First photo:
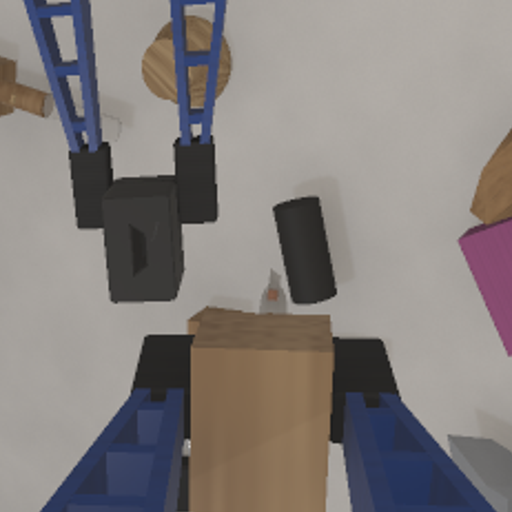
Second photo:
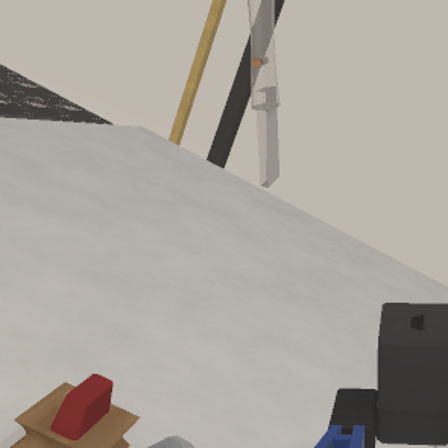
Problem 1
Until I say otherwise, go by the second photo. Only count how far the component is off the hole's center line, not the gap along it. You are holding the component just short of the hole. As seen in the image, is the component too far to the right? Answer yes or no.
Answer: No
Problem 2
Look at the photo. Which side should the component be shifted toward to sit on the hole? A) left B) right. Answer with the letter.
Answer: B
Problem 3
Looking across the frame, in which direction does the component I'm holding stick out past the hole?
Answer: To the left.
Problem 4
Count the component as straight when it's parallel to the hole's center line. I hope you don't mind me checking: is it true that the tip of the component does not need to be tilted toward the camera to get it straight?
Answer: No
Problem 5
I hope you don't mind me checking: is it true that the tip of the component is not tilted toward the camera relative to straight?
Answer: Yes
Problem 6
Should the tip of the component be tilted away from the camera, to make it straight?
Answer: No
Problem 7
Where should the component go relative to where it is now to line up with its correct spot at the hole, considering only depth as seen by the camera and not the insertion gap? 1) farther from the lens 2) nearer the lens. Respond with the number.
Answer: 2
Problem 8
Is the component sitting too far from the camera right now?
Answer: Yes
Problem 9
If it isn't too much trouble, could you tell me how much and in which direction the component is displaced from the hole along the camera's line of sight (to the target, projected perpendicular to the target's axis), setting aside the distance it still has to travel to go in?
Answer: 5.1 mm away from the camera
